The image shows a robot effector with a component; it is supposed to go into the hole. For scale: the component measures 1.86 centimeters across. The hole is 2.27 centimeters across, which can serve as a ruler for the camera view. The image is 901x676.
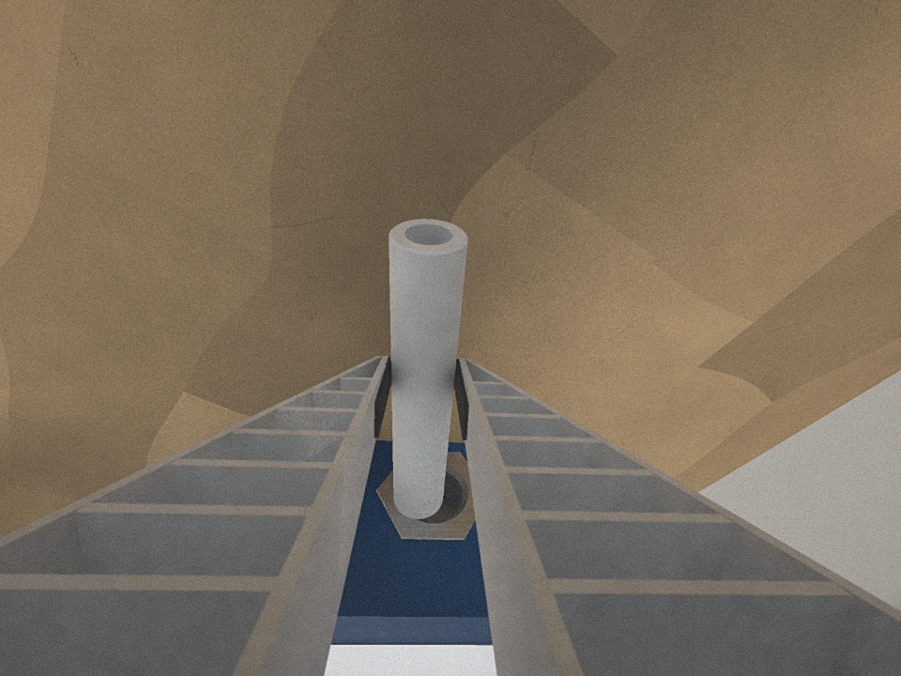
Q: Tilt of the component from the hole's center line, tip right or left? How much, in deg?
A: 0°
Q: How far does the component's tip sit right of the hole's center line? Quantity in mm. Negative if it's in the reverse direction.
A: -5.7
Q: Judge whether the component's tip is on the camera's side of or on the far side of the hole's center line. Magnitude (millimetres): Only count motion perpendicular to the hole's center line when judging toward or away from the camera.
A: 2.6 mm to the camera's side
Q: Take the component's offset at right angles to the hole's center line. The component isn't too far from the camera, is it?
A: No, it isn't.
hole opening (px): (433, 491)
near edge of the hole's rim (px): (432, 518)
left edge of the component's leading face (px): (393, 495)
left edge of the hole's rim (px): (403, 489)
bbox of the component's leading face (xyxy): [393, 475, 442, 518]
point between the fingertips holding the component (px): (423, 370)
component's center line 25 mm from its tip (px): (420, 454)
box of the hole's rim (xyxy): [403, 466, 463, 518]
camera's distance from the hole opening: 18.4 cm
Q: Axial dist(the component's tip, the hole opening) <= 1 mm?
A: yes
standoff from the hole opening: 0.2 mm
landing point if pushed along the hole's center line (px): (418, 496)
